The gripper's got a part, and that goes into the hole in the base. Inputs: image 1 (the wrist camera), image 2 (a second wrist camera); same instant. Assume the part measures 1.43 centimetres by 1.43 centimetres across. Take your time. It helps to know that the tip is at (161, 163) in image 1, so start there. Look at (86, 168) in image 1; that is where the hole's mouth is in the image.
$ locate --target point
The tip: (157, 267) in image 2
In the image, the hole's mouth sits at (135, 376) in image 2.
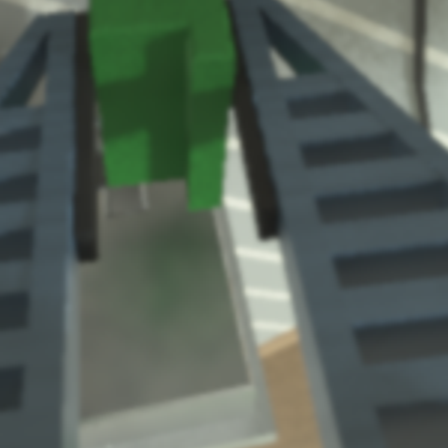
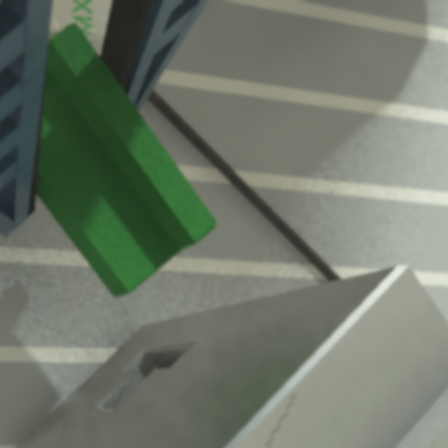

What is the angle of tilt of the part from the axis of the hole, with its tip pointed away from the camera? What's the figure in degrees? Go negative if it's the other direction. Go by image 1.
-1.2
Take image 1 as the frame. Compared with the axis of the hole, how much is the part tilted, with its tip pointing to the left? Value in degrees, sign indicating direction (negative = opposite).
2.9
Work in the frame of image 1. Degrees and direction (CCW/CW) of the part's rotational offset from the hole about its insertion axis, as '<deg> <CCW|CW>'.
4.1 CW
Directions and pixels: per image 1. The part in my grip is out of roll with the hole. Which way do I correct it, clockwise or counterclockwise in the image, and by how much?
Counterclockwise, by 4.1°.
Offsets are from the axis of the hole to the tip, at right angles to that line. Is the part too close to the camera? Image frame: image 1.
Yes.
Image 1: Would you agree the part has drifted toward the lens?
Yes
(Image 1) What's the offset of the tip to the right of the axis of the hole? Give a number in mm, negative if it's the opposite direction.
10.3
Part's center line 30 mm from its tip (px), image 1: (157, 24)
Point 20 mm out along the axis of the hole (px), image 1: (67, 98)
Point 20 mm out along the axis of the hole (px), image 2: (60, 286)
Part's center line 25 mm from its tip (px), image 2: (57, 131)
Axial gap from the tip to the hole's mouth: 12.7 mm
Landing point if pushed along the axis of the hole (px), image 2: (206, 330)
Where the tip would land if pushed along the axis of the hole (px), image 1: (166, 205)
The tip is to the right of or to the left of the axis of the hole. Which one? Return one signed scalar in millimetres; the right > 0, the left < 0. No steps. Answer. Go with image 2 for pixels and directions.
13.1
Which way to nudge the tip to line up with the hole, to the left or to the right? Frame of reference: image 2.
Left
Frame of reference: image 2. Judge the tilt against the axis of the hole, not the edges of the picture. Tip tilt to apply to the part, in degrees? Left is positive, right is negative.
-1.9°
